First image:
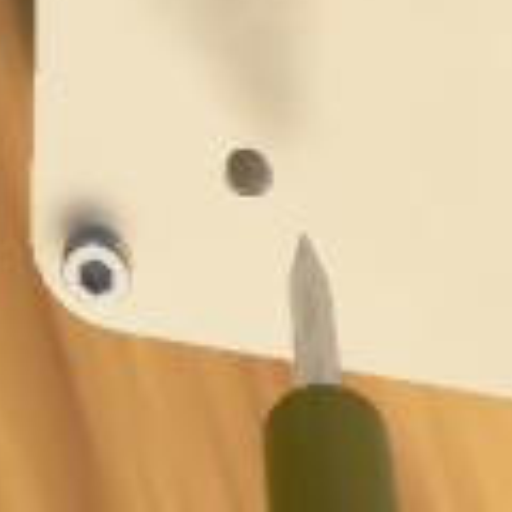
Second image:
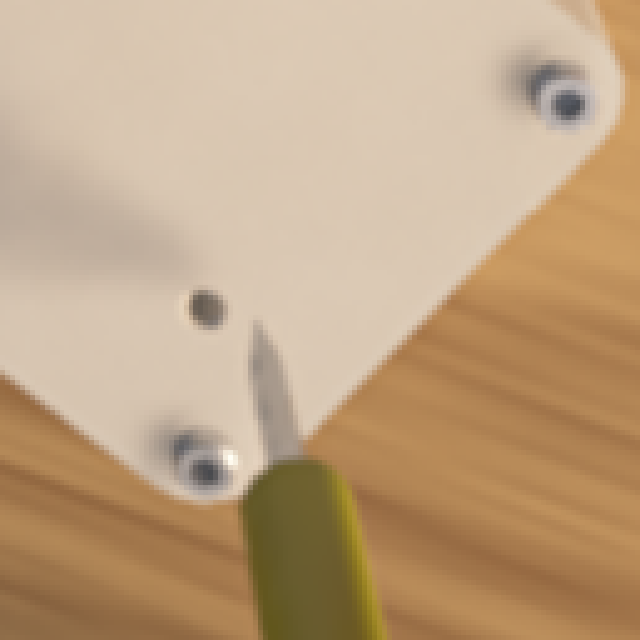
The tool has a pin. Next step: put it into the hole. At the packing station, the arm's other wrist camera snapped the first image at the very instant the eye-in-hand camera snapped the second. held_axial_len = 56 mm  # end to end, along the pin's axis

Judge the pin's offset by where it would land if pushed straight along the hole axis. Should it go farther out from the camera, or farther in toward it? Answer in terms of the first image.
Farther in toward the camera, 1.9 mm.
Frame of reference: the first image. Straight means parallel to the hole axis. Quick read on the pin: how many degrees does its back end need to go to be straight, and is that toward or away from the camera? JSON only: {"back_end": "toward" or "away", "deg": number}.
{"back_end": "toward", "deg": 3}
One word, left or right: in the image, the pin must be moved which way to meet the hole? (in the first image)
left
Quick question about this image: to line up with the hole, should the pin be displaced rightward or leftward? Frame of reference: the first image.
It should be displaced leftward.
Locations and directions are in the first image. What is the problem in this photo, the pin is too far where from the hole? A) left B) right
B
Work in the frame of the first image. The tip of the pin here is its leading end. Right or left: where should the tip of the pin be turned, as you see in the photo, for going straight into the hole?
right
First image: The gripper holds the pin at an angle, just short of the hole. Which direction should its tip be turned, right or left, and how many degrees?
Right, 7 degrees
